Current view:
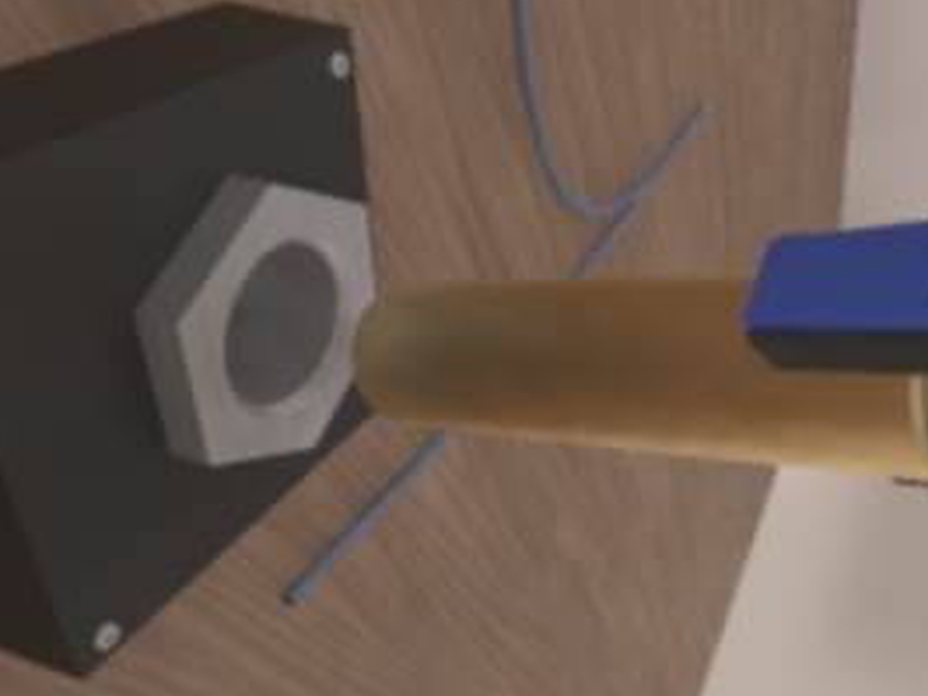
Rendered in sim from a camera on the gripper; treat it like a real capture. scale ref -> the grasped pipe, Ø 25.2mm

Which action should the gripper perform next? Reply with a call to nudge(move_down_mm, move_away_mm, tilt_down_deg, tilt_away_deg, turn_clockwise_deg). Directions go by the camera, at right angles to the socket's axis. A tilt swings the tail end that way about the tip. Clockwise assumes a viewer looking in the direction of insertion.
nudge(1.3, -3.3, 8, 27, 0)
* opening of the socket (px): [293, 327]
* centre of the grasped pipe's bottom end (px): [415, 354]
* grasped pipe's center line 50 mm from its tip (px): [619, 361]
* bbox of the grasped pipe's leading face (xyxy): [351, 283, 472, 424]
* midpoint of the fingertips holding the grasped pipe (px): [842, 370]
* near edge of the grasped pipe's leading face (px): [352, 341]
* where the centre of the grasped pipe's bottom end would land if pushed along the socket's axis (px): [306, 323]
